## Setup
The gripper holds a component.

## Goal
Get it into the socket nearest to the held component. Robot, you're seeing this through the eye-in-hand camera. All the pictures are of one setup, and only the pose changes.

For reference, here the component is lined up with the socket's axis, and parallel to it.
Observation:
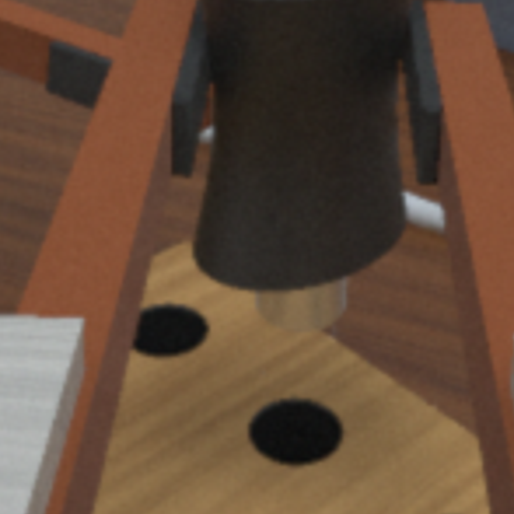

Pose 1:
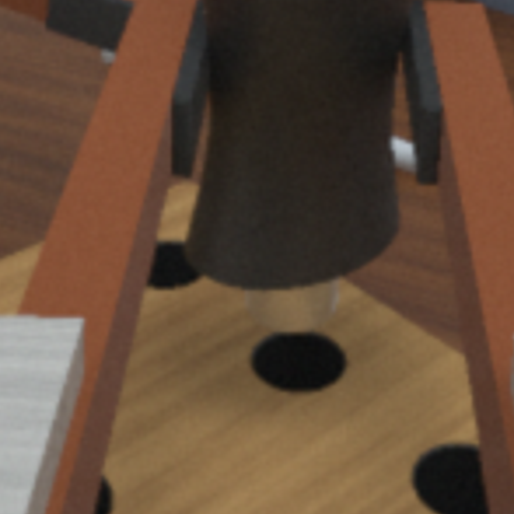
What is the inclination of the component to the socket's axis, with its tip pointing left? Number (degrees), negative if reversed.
1

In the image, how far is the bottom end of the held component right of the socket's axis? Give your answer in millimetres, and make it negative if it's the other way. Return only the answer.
-1

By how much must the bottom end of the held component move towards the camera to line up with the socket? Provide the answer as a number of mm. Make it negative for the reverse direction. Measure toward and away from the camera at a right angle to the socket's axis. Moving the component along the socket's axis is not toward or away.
0

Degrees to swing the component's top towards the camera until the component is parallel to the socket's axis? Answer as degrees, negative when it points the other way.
0
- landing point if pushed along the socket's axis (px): (287, 360)

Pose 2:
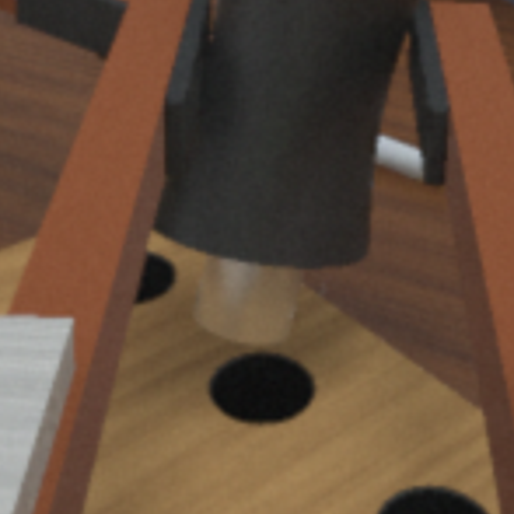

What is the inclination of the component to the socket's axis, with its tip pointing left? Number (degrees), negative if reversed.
12

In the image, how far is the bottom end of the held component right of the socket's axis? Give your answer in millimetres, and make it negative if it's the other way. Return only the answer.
-3

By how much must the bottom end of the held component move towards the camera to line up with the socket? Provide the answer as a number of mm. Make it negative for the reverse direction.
3

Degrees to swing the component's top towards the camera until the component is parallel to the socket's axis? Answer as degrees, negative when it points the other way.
18
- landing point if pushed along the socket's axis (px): (239, 370)

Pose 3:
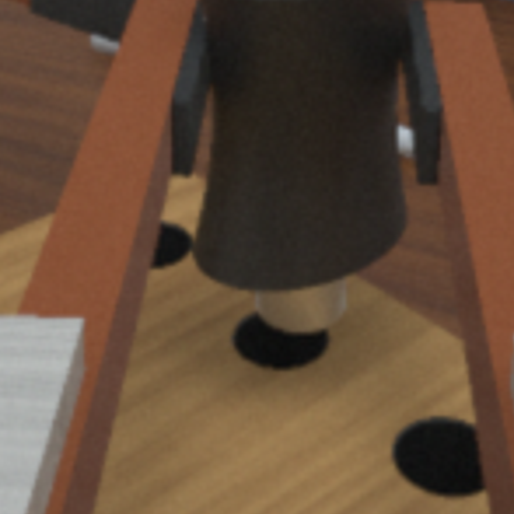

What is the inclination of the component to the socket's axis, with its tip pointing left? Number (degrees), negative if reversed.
0

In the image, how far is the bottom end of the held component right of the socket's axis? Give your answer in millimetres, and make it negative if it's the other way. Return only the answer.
2

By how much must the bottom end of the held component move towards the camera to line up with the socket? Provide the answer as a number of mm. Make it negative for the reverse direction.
0

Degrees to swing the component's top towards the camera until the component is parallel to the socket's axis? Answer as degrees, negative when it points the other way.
0
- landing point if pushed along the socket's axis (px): (299, 339)

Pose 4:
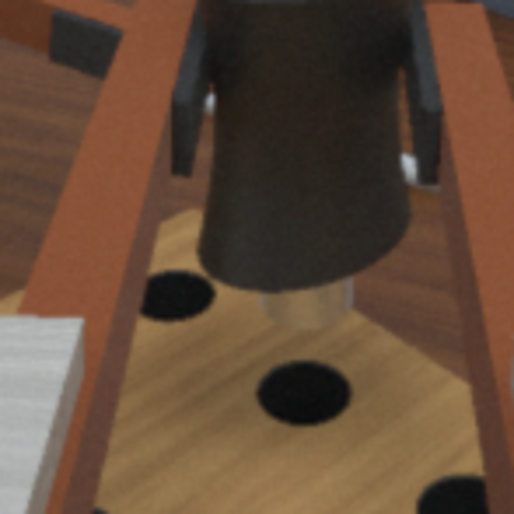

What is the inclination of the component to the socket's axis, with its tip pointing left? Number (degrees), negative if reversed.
0

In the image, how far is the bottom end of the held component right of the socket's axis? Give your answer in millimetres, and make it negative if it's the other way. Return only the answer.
0

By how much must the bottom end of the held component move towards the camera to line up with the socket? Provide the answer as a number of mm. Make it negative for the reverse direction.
0

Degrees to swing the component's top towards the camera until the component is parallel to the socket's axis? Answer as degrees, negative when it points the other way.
0
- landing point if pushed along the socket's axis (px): (304, 392)

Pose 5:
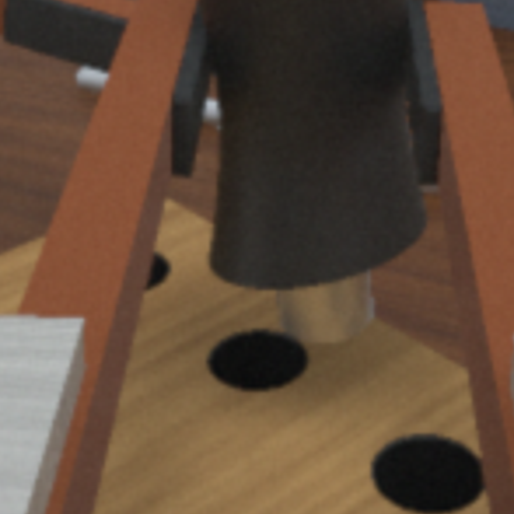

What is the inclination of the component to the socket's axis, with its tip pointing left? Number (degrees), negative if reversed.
-3

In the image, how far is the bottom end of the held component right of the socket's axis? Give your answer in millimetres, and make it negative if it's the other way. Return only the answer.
9

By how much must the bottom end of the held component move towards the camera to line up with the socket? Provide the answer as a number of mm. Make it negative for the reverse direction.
0

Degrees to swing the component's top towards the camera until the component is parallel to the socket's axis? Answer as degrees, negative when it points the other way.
5
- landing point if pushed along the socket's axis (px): (325, 357)

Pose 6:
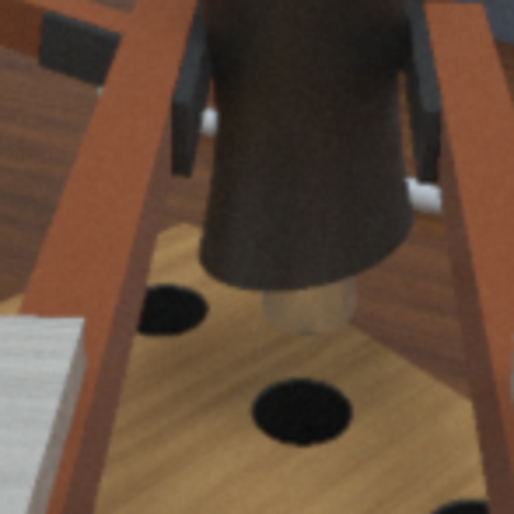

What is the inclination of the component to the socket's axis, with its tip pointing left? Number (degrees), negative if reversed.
-2

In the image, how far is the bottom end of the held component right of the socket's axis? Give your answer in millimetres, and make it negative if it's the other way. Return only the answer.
0

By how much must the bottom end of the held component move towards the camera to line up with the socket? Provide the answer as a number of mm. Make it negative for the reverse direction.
7

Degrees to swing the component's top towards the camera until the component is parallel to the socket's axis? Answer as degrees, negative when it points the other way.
0
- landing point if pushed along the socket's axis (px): (305, 373)

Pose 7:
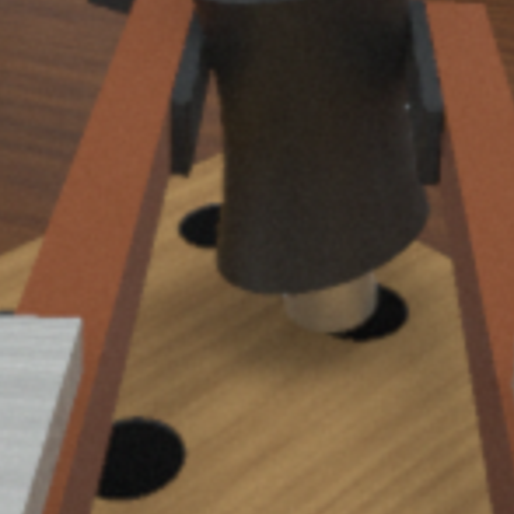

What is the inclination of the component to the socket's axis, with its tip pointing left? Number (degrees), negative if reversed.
-3

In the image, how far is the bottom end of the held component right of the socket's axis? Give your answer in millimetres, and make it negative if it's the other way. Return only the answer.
-4

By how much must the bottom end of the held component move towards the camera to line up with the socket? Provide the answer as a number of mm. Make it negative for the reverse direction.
-2

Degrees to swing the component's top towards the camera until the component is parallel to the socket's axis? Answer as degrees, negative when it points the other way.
0
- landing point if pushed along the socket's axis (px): (330, 319)
